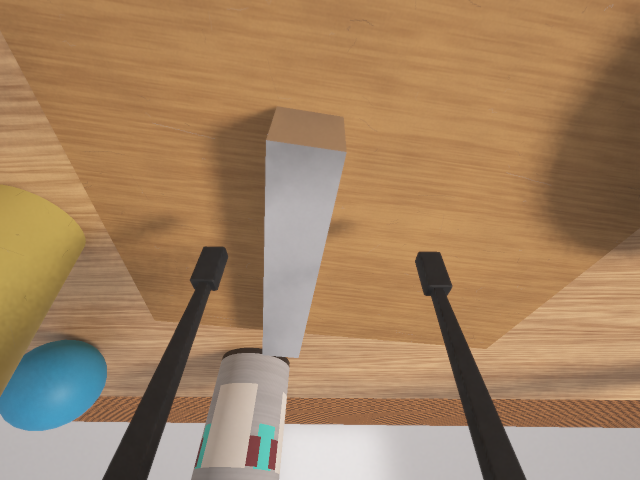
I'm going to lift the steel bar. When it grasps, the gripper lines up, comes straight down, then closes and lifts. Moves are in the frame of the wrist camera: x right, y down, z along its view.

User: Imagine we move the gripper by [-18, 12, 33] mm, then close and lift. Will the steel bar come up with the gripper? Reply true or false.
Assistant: true

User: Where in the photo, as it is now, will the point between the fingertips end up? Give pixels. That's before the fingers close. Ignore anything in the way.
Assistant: [287, 273]

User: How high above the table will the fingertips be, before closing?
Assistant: 18 mm

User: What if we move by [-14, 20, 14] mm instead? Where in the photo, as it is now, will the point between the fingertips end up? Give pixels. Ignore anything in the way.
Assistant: [292, 295]

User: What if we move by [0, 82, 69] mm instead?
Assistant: [320, 373]
